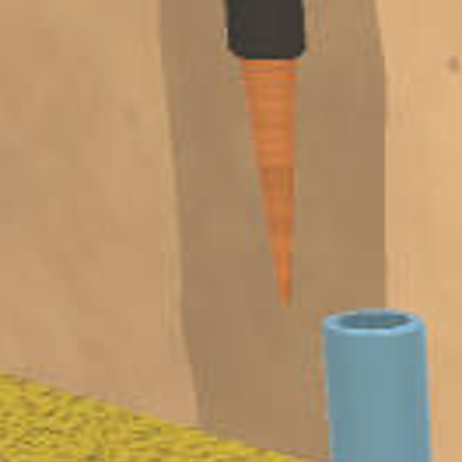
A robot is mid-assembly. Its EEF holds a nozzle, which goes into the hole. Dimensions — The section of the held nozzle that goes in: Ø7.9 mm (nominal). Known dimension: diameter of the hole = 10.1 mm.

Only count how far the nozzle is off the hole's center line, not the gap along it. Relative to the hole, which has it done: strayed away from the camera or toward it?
away
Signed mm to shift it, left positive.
-11.8 mm
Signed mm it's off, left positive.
11.8 mm
